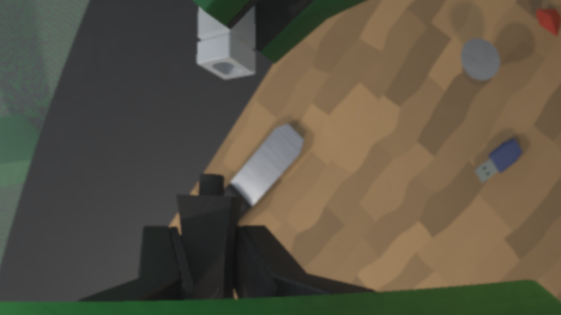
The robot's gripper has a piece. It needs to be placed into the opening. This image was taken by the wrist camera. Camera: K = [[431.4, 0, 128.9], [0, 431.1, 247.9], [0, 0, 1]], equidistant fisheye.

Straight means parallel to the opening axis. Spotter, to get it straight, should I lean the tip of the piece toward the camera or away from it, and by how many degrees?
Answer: Away from the camera, 6°
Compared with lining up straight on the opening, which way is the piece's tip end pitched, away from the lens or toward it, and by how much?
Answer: Toward the lens, 6°
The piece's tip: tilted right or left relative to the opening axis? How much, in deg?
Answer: left, 1°
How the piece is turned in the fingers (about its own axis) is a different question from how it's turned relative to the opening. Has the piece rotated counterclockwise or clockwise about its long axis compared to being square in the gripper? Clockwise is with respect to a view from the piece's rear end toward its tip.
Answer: counterclockwise
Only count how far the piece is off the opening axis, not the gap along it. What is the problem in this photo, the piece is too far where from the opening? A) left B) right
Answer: A
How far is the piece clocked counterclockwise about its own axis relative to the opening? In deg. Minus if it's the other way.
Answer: -21
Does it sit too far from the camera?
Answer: No.
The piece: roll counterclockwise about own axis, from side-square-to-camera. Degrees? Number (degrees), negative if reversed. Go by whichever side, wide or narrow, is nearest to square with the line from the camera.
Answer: 14
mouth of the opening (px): (226,68)
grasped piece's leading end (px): (212,174)
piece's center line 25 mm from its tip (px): (207,280)
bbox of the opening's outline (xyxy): [212, 62, 241, 75]
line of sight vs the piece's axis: 87°
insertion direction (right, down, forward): [0.07, -1.00, -0.03]
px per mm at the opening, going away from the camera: 1.5
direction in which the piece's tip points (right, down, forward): [0.03, -0.99, -0.12]
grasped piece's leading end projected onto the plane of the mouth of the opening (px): (216,66)
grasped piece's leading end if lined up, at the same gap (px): (223,176)
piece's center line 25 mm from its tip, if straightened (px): (204,281)
